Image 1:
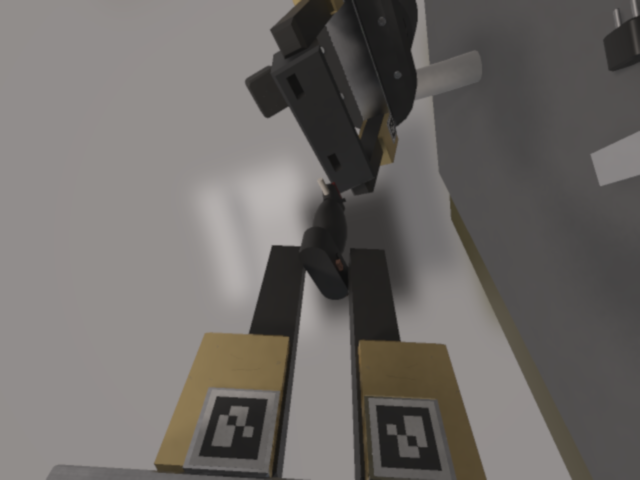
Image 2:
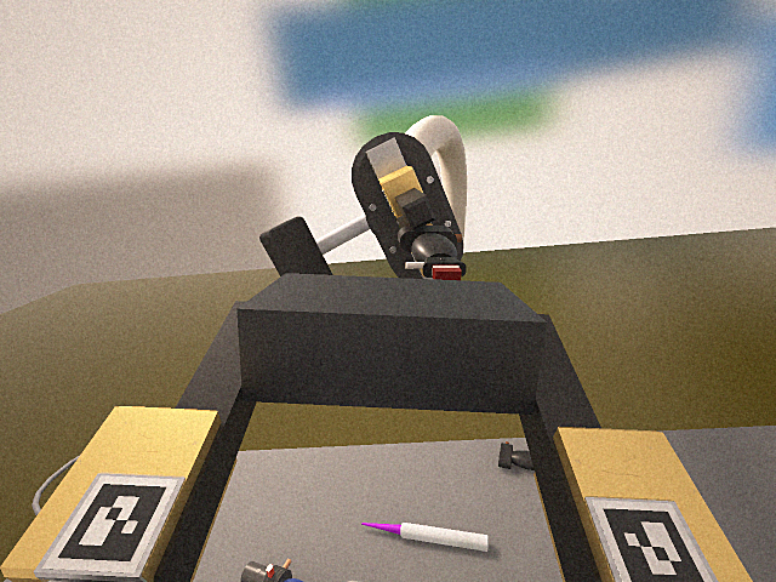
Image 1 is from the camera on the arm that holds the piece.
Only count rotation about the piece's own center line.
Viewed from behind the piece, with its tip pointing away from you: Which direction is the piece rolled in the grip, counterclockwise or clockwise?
Counterclockwise

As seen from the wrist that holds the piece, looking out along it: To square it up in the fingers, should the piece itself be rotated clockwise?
Yes

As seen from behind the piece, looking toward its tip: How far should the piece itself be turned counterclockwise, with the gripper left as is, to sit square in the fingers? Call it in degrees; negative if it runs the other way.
-26
